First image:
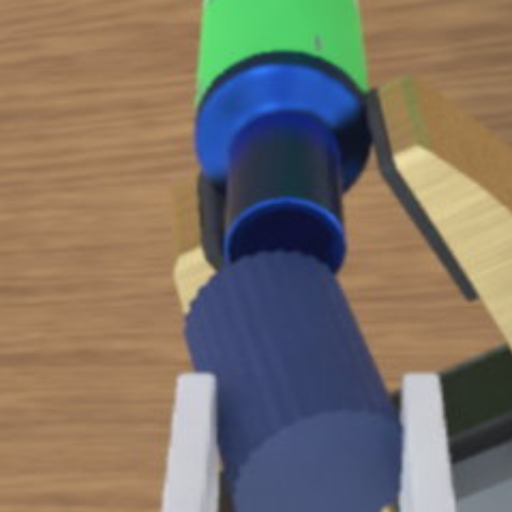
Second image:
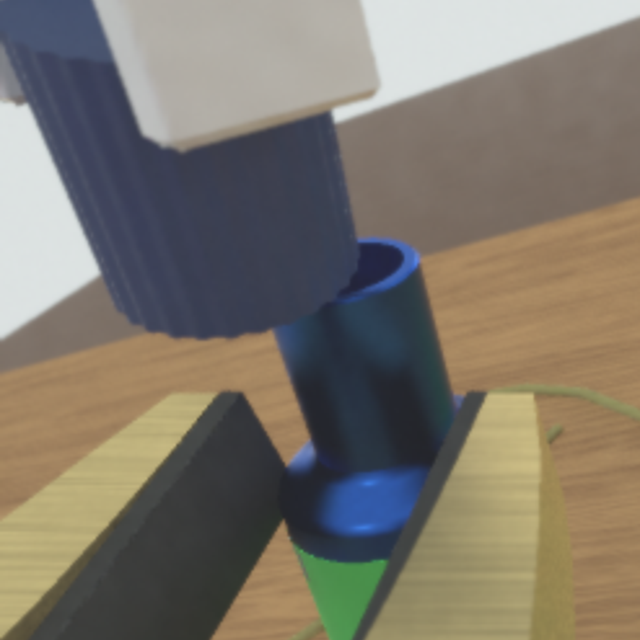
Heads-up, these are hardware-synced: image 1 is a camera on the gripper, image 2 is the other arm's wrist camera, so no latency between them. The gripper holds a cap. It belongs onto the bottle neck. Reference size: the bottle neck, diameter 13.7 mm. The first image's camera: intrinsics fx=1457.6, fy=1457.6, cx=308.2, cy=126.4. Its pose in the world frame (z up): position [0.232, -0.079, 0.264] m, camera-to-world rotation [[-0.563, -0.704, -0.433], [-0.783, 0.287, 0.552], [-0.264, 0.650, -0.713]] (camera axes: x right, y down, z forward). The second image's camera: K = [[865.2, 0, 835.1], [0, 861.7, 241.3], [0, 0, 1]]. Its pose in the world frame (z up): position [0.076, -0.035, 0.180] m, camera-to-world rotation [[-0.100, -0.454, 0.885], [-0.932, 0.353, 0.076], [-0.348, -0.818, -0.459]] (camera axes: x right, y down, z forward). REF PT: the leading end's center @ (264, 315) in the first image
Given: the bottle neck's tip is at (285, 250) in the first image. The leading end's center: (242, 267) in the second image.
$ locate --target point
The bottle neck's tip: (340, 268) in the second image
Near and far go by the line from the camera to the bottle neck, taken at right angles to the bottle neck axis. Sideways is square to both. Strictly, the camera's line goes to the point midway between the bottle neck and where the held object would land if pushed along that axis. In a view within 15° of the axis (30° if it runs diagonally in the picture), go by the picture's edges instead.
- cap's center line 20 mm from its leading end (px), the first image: (311, 442)
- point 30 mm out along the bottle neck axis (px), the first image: (290, 435)
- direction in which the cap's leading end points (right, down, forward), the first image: [-0.26, -0.55, 0.80]
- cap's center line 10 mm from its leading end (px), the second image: (214, 174)
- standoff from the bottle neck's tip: 2.8 mm
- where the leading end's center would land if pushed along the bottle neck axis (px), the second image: (252, 294)
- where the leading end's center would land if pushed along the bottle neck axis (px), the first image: (264, 300)
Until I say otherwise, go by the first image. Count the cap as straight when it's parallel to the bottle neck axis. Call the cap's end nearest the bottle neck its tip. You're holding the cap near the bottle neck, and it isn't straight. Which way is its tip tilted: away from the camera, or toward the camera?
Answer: toward
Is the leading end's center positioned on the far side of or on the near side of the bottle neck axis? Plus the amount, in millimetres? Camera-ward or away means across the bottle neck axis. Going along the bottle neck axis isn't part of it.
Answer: far side, 6.9 mm
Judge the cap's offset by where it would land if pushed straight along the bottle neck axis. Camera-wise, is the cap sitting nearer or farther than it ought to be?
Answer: farther
